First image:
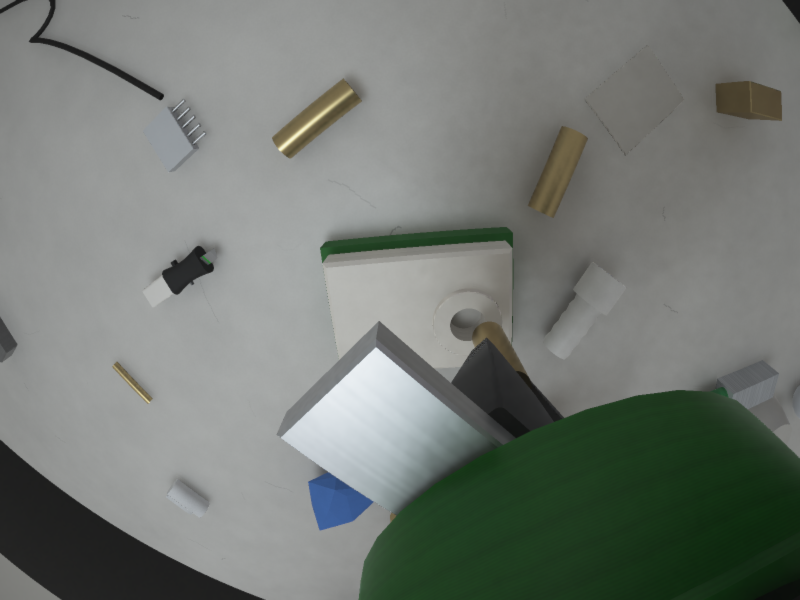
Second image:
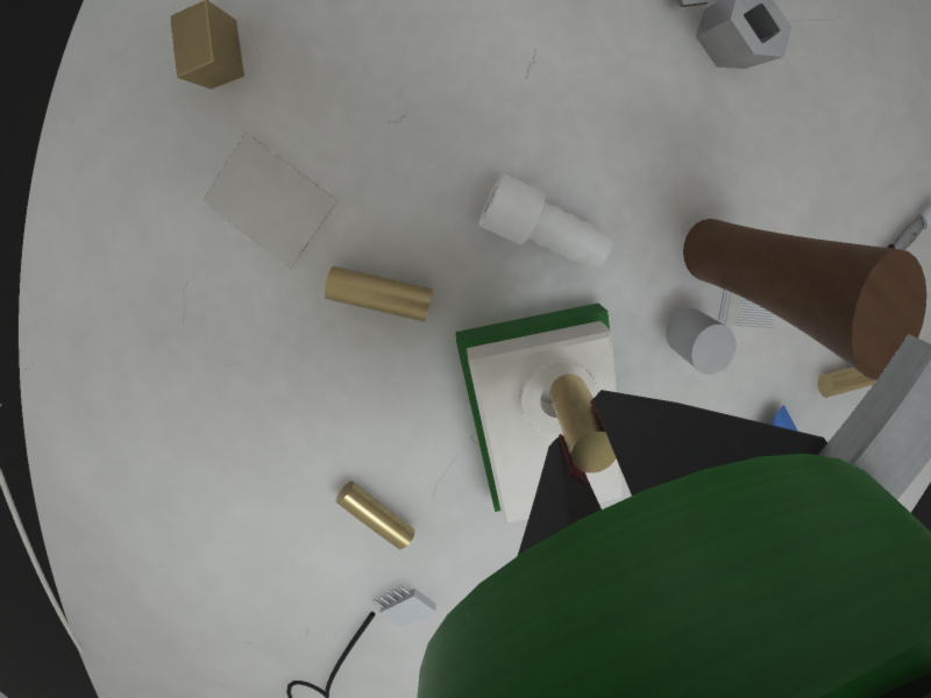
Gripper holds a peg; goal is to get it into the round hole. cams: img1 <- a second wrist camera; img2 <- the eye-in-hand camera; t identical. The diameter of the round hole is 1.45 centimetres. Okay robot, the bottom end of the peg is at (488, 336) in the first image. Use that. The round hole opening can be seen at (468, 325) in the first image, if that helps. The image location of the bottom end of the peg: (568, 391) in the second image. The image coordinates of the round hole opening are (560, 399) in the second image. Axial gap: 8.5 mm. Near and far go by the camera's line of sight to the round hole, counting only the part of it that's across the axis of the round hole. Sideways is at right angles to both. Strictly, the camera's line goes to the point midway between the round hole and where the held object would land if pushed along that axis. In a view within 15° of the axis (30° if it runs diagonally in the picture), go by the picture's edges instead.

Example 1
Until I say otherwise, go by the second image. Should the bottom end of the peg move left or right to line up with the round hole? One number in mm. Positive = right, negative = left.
-3.6

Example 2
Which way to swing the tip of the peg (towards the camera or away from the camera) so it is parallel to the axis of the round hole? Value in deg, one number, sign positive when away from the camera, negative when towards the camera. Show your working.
If it were straight, the peg would be seen about 29° from end-on
It's seen about 27° from end-on
Its rear end leans 29 - 27 = 2° towards the camera, so its tip points away from the camera
Answer: -2

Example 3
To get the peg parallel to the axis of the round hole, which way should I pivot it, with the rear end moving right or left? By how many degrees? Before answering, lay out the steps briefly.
Tip at (568, 391)
30 mm back along its center line: (588, 436)
If it were straight, that would be at (593, 437)
The difference has a component of 4.0 px left
At about 3.64 px/mm, that's 4.0 / 3.64 = 1.1 mm
Its rear end leans asin(1.1 / 30) = 2° that way, so its tip points right
Answer: Right, 2°

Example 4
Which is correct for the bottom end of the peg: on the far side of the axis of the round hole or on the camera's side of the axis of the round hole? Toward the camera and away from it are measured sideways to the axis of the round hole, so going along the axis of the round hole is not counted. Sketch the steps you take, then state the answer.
The second image: tip at (568, 391), round hole at (560, 399)
The first image: tip at (488, 336), round hole at (468, 325)
Let g be the gap along the axis, d the offset away from the second image's camera, and s the offset to the right in the second image
s ≈ 3.6 mm
In the second image it looks -1.2 mm out along the axis: 0.49 g + 0.87 d - 0.02 s = -1.2
In the first image it looks 6.2 mm across the axis (right is positive): -1.0 d + 0.08 s = 6.2
Solving: g = 8.2 mm, d = -5.9 mm
Answer: Camera's side
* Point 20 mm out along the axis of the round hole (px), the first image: (475, 348)
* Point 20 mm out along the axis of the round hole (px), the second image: (573, 427)
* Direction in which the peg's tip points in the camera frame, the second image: [0.01, -0.33, 0.95]
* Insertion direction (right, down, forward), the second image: [-0.03, -0.33, 0.94]
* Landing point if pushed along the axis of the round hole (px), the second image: (562, 381)
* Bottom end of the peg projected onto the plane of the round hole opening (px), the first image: (484, 327)

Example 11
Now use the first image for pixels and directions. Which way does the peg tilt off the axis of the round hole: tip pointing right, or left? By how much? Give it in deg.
Left, 2°
